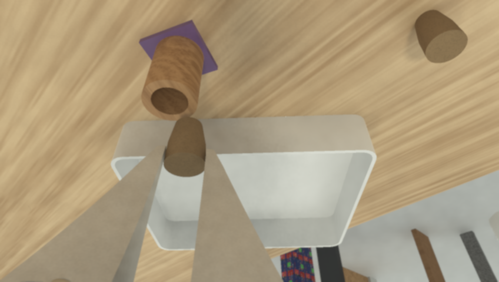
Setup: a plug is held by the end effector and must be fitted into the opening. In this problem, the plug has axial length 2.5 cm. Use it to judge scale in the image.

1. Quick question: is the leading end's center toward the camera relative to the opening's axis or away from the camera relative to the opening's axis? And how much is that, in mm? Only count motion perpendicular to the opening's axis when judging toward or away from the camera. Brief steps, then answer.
Leading end at (188, 126), opening at (169, 101)
Gap along the axis ≈ 8.3 mm
Pushed straight in, it lands at (190, 114)
Its miss has a component of 9.1 px away from the camera
Scale that way ≈ 1.36 px/mm
Offset = 9.1 / 1.36 = 6.7 mm
Answer: away, 6.7 mm
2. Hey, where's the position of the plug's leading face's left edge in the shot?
(175, 124)
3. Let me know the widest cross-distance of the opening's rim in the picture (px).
38 px
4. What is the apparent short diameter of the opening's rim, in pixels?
26 px
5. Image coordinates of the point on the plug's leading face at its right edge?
(202, 128)
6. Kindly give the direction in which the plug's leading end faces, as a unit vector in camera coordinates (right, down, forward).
[-0.05, -0.75, 0.66]
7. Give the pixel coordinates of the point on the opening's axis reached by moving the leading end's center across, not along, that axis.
(167, 113)
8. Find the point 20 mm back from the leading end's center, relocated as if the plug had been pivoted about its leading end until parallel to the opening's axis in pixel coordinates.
(184, 157)
